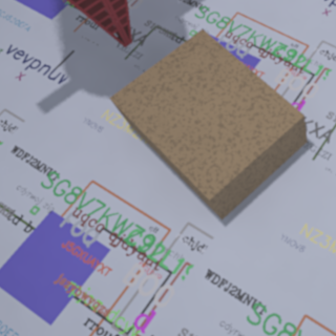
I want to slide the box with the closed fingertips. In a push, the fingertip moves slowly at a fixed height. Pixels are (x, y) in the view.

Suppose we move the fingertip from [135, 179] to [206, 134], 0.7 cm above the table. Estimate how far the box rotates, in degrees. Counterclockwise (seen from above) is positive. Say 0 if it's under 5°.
0
